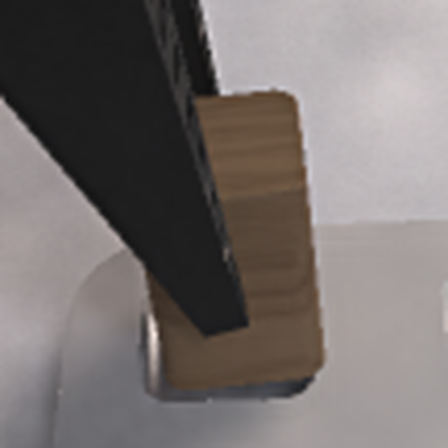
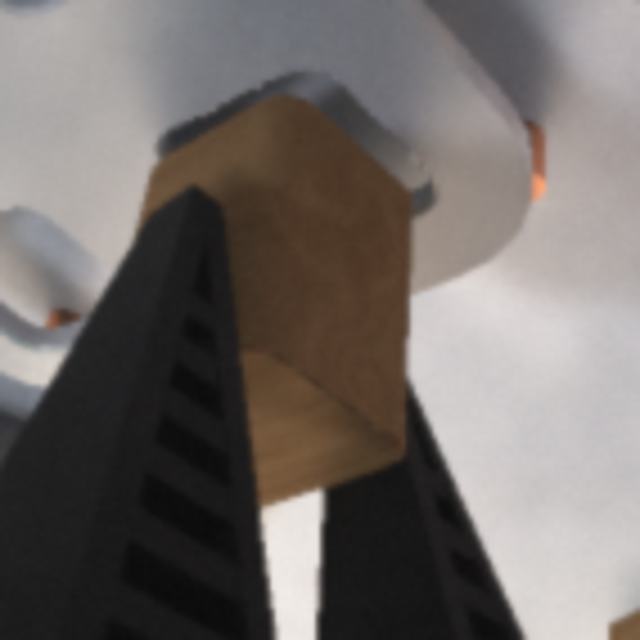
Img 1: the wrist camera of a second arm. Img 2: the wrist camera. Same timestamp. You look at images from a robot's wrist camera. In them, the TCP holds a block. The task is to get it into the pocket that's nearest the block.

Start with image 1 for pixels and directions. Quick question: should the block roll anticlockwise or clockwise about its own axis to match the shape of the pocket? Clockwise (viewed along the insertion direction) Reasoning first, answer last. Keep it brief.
Across its leading end, its midline runs from (164, 339) to (321, 321)
Matched to the pocket, that would run from (164, 336) to (321, 324)
So it's rolled about 3° anticlockwise
=> clockwise

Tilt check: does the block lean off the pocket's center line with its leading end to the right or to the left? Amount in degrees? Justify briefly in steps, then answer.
Leading end at (242, 330)
20 mm back along its center line: (224, 208)
If it were straight, that would be at (233, 209)
The difference has a component of 8.3 px to the left
At about 8.43 px/mm, that's 8.3 / 8.43 = 1.0 mm
Its rear end leans asin(1.0 / 20) = 3° that way, so its leading end points to the right
=> 3 degrees right

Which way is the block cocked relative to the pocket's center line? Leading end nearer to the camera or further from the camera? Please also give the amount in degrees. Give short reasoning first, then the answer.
Leading end at (242, 330)
20 mm back along its center line: (224, 208)
If it were straight, that would be at (233, 209)
The difference has a component of 2.4 px further from the camera
At about 5.43 px/mm, that's 2.4 / 5.43 = 0.4 mm
Its rear end leans asin(0.4 / 20) = 1° that way, so its leading end points nearer to the camera
=> 1 degree nearer
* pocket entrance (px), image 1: (227, 337)
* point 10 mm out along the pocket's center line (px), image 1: (222, 279)
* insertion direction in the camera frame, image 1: [0.04, 0.69, 0.73]
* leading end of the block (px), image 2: (281, 189)
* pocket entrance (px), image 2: (296, 174)
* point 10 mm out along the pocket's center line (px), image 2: (281, 251)
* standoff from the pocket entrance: 0.8 mm
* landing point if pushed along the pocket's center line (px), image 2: (282, 183)
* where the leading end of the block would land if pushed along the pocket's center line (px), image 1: (243, 334)

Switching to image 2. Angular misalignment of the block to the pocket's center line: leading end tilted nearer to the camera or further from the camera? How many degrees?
1 degree further

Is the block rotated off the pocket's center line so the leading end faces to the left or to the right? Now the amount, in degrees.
3 degrees left

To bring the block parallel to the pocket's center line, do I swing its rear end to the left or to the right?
left
